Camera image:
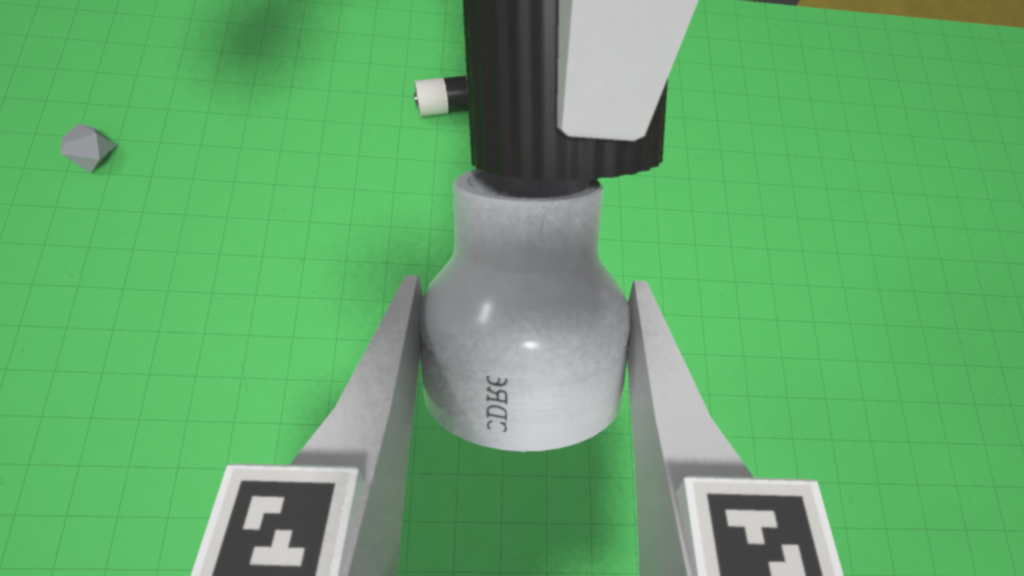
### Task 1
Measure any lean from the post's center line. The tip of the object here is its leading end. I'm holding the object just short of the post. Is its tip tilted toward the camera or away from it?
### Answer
Toward the camera.

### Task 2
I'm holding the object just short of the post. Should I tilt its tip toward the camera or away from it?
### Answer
Away from the camera.

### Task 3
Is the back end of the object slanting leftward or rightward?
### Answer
It slants leftward.

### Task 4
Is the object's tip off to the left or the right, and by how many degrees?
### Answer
The right, 3°

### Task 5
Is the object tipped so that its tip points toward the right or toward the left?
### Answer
Its tip points toward the right.

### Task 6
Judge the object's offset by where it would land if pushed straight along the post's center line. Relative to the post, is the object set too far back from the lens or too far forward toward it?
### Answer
Too far back from the lens, 1.8 mm.

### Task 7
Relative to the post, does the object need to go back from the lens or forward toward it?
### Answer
Forward toward the lens, 1.8 mm.

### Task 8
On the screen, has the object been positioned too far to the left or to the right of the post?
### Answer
It has been positioned too far to the right.
